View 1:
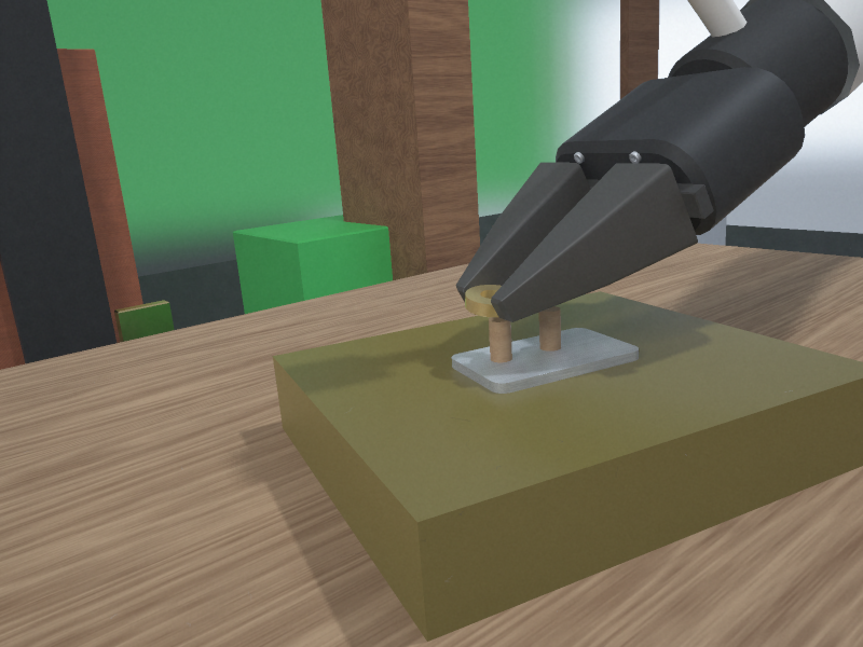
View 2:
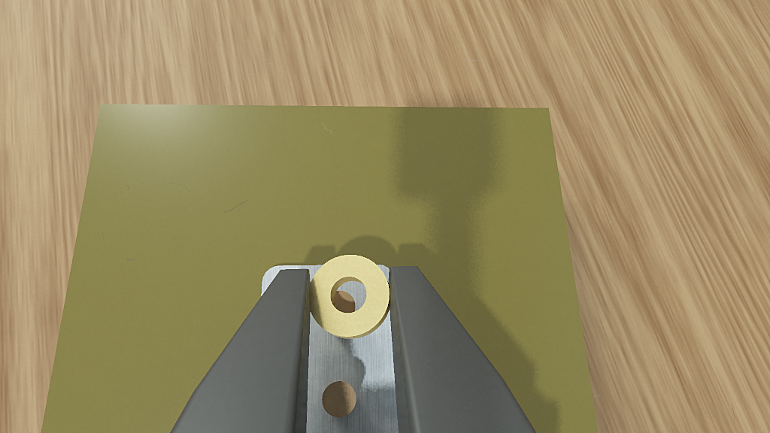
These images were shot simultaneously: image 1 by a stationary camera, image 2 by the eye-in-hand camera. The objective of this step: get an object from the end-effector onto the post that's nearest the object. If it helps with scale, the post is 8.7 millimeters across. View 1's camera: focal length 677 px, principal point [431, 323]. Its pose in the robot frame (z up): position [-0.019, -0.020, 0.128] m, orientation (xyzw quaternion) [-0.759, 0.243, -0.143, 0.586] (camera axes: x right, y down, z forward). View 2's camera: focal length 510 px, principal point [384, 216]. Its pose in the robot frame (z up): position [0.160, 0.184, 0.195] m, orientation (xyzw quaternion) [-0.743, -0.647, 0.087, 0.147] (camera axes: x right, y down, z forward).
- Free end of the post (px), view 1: [499, 319]
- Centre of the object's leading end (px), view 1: [491, 307]
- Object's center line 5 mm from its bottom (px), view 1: [492, 295]
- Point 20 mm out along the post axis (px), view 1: [497, 268]
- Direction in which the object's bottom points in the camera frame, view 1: [0.00, 0.91, 0.41]
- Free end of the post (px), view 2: [339, 306]
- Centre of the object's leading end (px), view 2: [351, 298]
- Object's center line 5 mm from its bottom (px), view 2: [348, 294]
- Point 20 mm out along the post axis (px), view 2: [337, 292]
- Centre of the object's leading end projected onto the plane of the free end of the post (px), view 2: [351, 301]
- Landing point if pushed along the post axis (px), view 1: [492, 317]

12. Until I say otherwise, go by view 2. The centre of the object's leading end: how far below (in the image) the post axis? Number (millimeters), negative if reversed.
-1.5

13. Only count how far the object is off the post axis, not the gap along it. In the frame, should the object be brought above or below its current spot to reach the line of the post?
Below

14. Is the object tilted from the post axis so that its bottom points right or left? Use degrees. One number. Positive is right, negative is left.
+9

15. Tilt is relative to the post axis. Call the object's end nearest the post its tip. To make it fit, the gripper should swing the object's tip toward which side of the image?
Left

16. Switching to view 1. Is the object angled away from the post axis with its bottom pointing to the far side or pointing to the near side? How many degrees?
8° to the far side

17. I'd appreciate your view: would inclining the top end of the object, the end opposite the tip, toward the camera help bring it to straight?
No
